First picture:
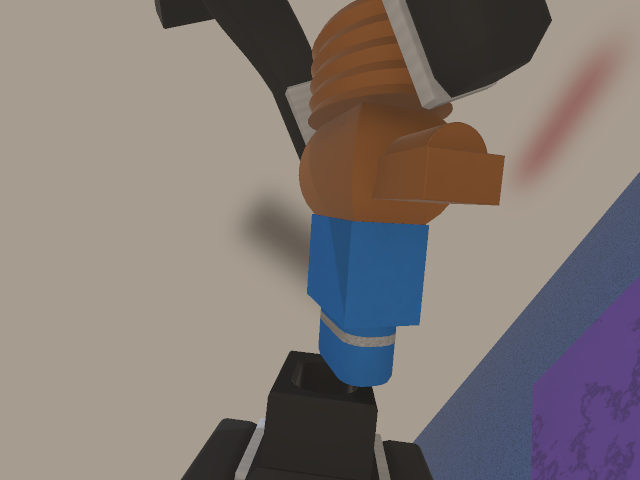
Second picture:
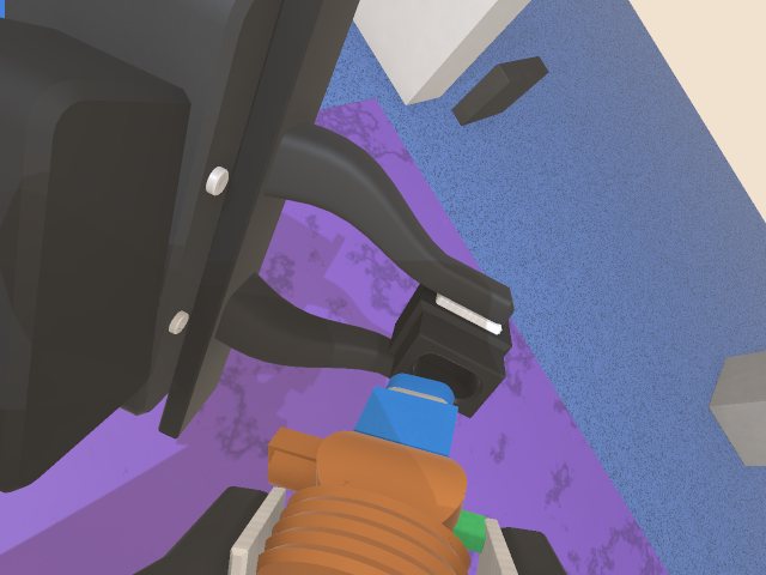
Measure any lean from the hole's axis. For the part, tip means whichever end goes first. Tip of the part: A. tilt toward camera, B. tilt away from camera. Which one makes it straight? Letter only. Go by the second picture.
A
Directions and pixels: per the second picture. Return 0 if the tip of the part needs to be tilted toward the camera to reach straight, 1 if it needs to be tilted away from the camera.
0
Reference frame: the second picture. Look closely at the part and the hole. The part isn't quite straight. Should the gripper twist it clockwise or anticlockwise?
clockwise
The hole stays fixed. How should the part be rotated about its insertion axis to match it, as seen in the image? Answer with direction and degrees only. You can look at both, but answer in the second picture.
clockwise 21 degrees
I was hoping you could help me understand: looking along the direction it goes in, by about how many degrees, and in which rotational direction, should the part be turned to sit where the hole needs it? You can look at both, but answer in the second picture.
21° clockwise
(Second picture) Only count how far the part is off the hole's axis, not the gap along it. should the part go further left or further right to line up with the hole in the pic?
further right
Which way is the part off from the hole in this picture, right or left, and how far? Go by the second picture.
Left, 4.7 mm
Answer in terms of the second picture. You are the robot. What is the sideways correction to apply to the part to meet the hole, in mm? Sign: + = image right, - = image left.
+4.7 mm
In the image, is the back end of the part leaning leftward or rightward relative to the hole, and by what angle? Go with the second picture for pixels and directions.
Leftward, 6°
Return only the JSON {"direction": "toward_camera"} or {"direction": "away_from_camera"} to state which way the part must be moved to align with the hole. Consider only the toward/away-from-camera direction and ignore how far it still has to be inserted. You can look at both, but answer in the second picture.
{"direction": "toward_camera"}
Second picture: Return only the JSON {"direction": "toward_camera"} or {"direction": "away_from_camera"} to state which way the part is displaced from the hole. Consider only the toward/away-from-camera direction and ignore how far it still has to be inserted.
{"direction": "away_from_camera"}
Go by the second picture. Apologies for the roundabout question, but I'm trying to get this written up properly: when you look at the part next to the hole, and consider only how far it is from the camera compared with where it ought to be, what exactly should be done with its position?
Move it closer to the camera
